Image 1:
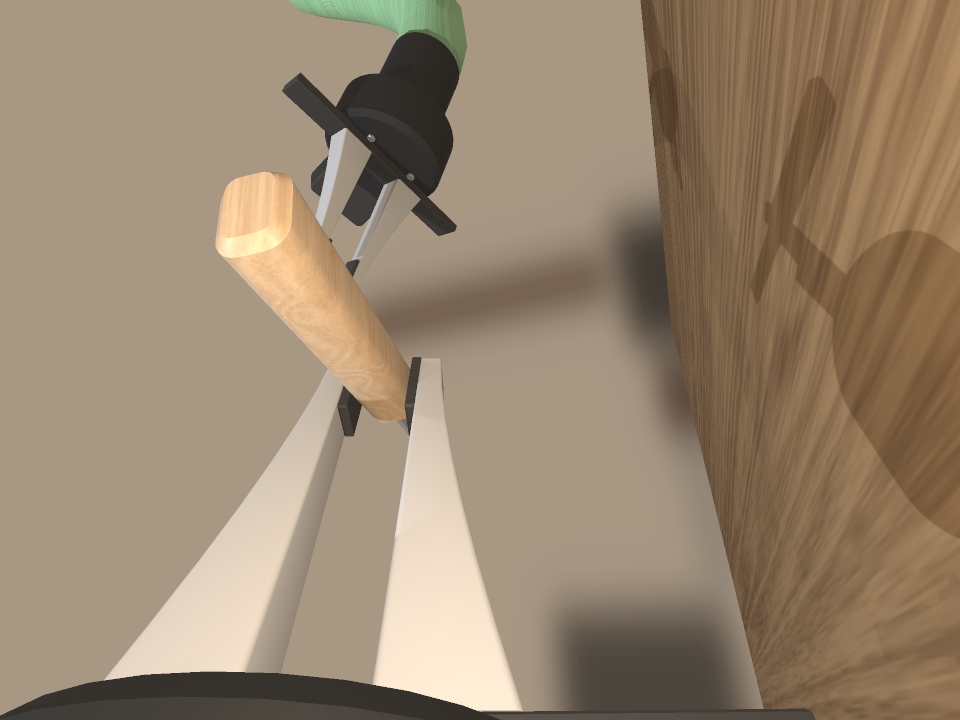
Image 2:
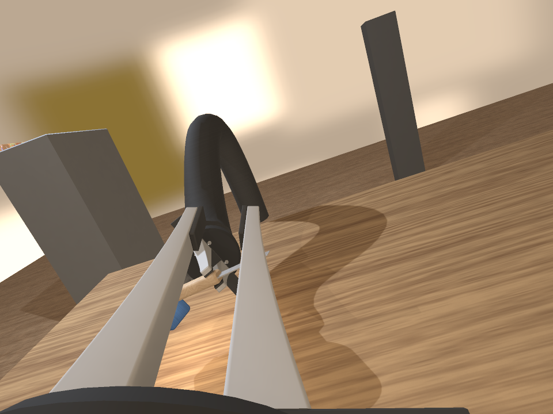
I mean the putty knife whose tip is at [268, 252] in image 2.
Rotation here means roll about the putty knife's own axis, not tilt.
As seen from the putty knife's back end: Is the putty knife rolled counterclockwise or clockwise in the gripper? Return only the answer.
Counterclockwise
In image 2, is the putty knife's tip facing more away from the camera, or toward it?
Toward
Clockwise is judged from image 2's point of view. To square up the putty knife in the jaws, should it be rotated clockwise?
No
